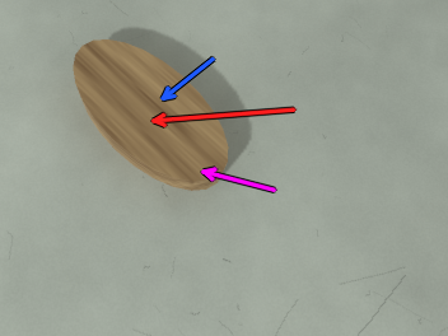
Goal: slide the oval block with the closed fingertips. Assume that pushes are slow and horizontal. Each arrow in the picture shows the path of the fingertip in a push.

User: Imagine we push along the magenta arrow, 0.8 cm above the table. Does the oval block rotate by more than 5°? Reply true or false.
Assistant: true
